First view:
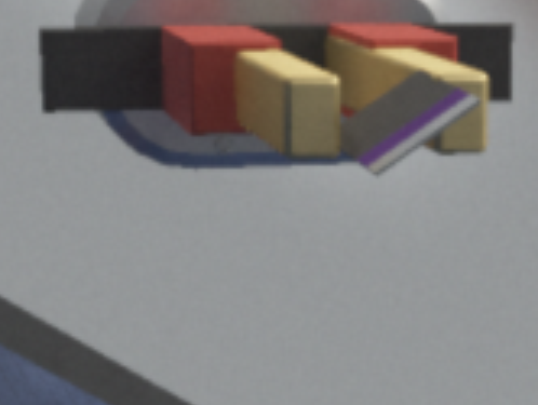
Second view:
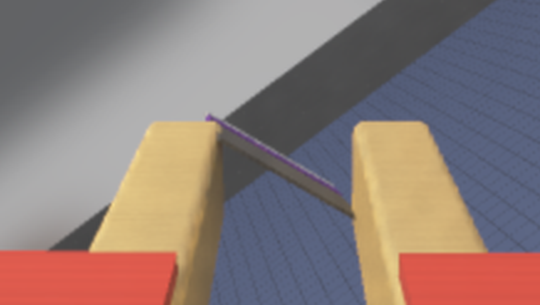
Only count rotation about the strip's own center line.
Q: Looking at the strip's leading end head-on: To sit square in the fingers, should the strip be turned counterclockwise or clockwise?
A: Clockwise
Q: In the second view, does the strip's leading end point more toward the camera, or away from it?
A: Away
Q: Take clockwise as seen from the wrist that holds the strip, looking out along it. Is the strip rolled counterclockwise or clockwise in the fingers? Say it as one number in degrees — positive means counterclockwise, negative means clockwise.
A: -31.4
